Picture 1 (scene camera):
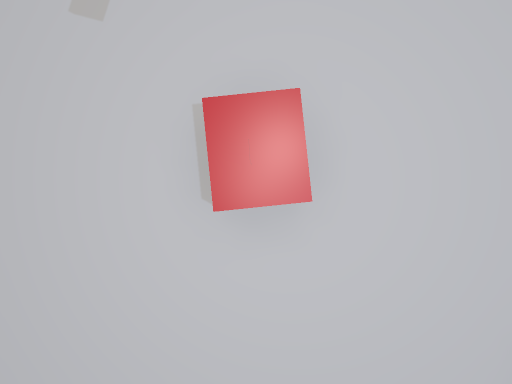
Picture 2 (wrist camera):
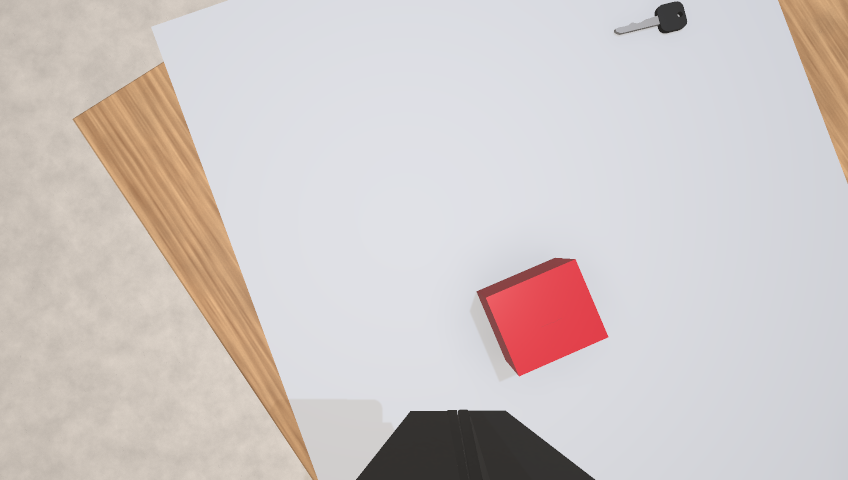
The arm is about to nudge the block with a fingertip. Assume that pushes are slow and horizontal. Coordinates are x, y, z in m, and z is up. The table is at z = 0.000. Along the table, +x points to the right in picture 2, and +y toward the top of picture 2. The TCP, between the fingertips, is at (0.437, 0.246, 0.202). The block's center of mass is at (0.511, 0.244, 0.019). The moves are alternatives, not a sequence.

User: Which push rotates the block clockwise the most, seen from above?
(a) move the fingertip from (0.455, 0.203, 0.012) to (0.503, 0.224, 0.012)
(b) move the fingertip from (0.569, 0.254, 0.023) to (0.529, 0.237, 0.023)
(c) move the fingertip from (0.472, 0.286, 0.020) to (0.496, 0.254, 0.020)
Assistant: (b)

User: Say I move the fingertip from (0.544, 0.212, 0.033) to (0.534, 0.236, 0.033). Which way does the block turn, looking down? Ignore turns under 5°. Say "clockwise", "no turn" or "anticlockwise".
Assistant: anticlockwise

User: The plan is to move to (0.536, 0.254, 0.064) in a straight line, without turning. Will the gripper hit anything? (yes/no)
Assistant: no
